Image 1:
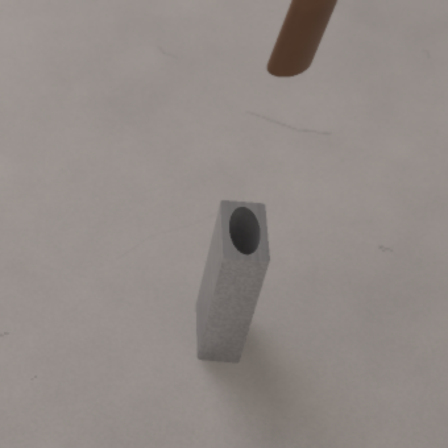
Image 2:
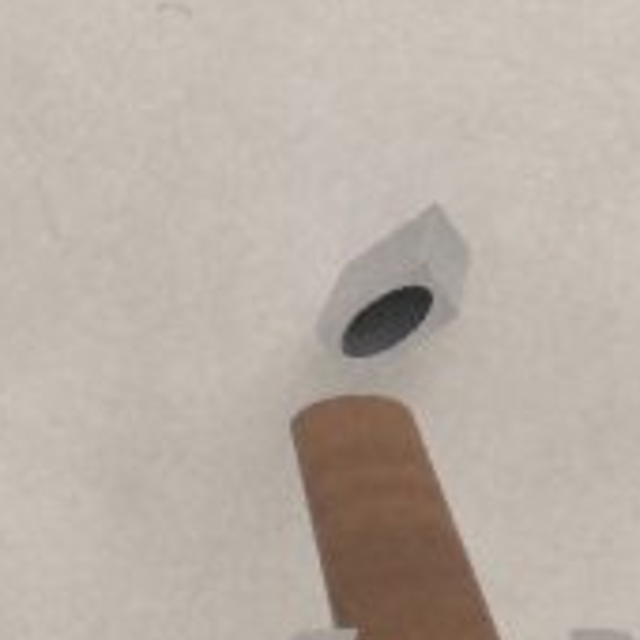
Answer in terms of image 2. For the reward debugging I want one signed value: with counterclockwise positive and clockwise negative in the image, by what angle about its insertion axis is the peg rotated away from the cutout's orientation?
-35°
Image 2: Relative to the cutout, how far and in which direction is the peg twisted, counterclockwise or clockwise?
It's twisted 35° clockwise.
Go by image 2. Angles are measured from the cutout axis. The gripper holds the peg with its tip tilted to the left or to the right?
The tip is tilted to the left.
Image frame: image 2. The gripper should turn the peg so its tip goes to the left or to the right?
So the tip goes to the right.
